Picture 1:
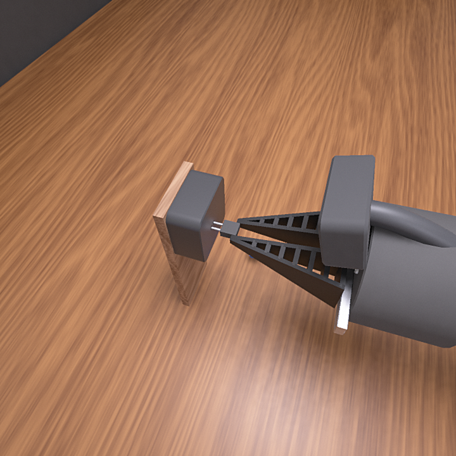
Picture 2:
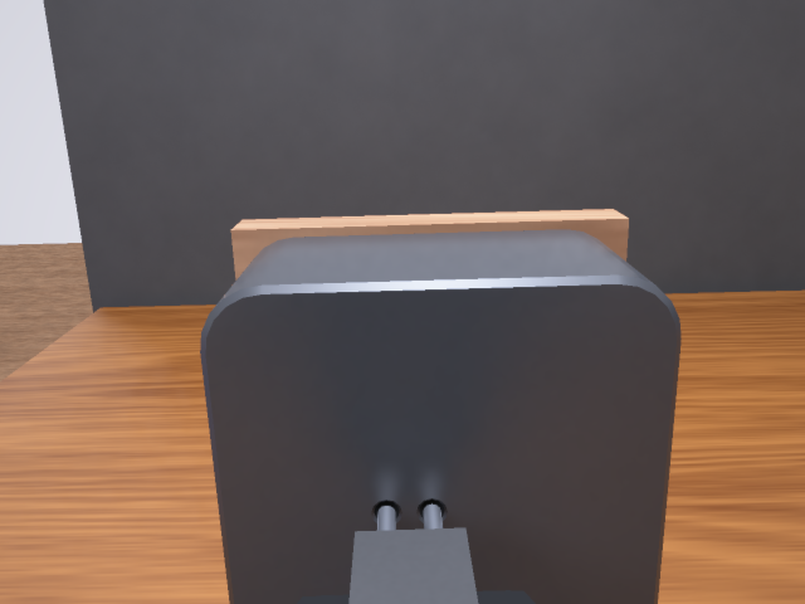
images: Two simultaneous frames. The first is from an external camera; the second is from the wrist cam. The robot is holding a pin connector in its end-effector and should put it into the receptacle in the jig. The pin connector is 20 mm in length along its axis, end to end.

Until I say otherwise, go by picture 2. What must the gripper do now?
It's lined up and straight, so slide it straight in.
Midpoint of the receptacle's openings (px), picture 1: (212, 225)
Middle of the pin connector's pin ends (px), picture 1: (212, 225)
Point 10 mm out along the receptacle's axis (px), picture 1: (225, 228)
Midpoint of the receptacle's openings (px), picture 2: (409, 512)
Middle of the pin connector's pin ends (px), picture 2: (409, 512)
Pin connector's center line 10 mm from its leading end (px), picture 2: (411, 570)
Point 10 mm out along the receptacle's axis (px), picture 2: (410, 570)
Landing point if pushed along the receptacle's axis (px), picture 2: (409, 511)
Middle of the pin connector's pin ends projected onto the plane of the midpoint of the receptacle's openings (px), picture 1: (212, 225)
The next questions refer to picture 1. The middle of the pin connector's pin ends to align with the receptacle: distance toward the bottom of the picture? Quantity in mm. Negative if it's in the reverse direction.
0.1
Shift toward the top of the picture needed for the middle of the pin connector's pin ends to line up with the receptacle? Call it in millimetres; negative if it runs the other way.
-0.1
